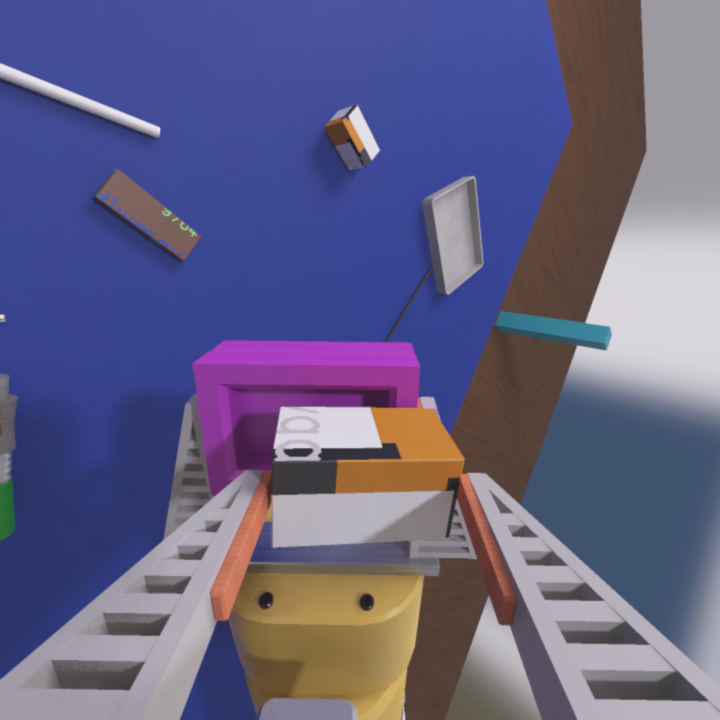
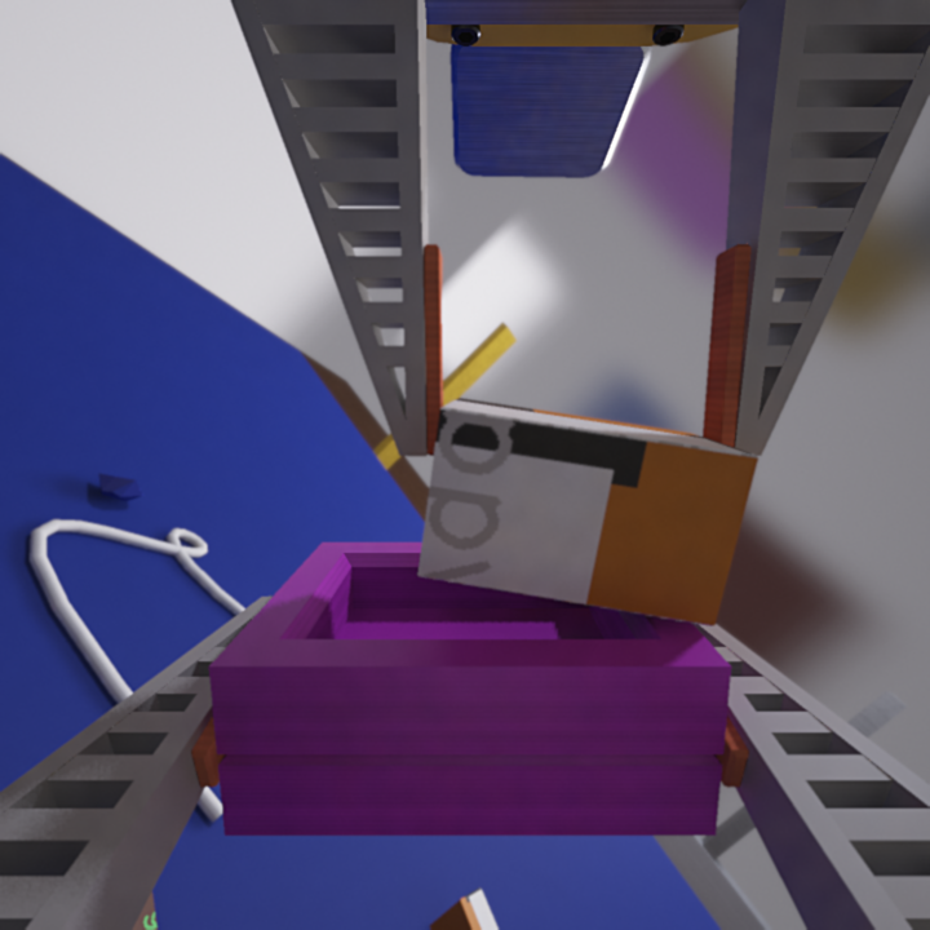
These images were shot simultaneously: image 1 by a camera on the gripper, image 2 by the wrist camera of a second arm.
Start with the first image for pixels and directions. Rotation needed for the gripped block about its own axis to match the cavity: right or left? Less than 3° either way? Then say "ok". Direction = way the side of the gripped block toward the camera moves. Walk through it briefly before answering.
Across its leading end, its midline runs from [280, 443] to [426, 442]
Matched to the cavity, that would run from [280, 447] to [426, 438]
So it's rolled about 4° right
So: Left
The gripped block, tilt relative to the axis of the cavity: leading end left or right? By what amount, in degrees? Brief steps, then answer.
Leading end at [355, 442]
20 mm back along its center line: [365, 493]
If it were straight, that would be at [352, 491]
The difference has a component of 13.3 px right
At about 4.5 px/mm, that's 13.3 / 4.5 = 3.0 mm
Its rear end leans asin(3.0 / 20) = 9° that way, so its leading end points left
So: Left, 9°
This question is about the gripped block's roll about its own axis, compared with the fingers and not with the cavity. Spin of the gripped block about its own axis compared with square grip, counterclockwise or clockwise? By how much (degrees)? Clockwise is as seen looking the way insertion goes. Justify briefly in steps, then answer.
Across its leading end, its midline runs from [280, 443] to [426, 442]
Square in the fingers, that would run from [280, 448] to [426, 438]
So it's rolled about 4° clockwise
So: Clockwise, 4°
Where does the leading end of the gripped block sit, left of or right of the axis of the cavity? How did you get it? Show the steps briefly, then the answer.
Leading end at [355, 442], cavity at [308, 435]
Gap along the axis ≈ 3.2 mm
Pushed straight in, it lands at [356, 436]
Its miss has a component of 46.8 px right
Scale that way ≈ 3.56 px/mm
Offset = 46.8 / 3.56 = 13.1 mm
So: Right
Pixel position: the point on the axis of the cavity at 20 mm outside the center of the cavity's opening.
[295, 480]
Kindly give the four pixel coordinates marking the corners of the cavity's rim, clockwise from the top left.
[224, 390], [389, 393], [386, 476], [234, 474]
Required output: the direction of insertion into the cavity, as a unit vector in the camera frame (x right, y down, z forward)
[0.01, -0.30, 0.95]
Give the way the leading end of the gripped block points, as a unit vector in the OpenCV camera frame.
[-0.13, -0.32, 0.94]
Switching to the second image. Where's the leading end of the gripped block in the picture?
[555, 568]
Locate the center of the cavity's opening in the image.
[470, 587]
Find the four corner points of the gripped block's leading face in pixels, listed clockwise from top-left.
[439, 525], [661, 562], [714, 627], [417, 577]
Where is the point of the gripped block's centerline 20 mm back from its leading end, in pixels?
[579, 444]
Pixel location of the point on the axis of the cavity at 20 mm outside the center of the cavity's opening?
[470, 463]
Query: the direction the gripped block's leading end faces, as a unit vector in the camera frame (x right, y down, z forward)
[-0.15, 0.97, 0.18]
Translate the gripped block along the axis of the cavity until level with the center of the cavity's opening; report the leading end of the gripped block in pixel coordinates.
[555, 588]
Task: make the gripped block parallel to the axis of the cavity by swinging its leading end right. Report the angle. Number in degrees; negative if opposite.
8
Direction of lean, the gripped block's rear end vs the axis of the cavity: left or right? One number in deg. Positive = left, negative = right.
-8
